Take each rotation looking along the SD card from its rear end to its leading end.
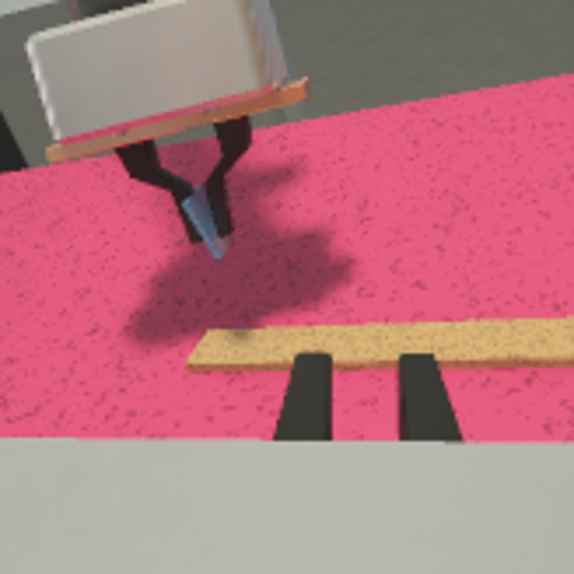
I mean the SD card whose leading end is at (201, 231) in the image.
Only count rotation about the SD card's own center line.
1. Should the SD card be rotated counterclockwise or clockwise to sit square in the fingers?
Counterclockwise
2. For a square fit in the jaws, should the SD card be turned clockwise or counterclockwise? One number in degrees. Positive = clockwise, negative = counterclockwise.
-16
